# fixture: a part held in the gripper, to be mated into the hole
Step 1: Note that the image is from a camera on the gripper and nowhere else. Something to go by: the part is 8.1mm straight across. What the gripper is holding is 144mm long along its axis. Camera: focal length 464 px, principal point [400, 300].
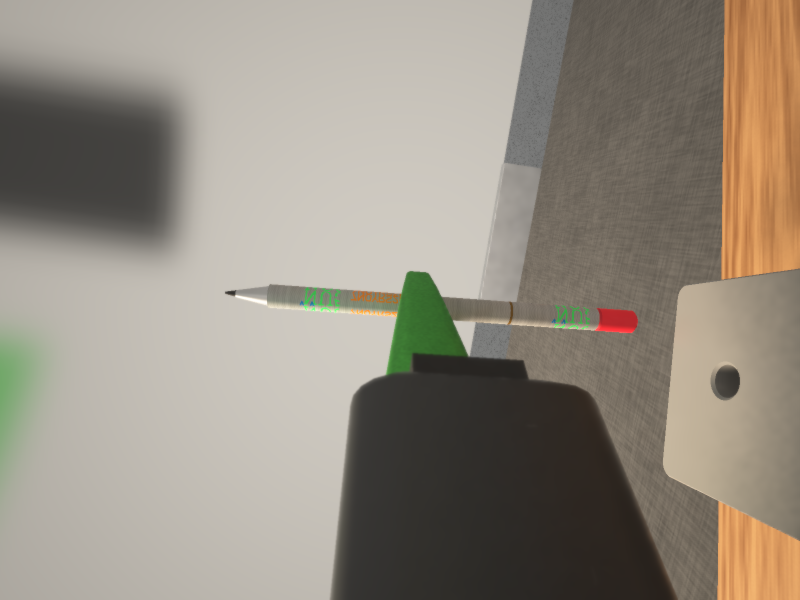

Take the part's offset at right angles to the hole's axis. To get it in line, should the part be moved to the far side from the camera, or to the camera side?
To the camera side, 41.4 mm.

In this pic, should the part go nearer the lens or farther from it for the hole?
Nearer

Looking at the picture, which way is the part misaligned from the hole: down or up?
Up

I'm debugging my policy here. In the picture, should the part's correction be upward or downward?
Downward

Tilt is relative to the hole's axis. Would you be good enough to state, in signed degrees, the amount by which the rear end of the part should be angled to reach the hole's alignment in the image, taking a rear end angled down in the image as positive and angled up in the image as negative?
-4°

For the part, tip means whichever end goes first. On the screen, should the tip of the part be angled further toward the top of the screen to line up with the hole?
No

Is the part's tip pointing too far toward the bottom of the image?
No
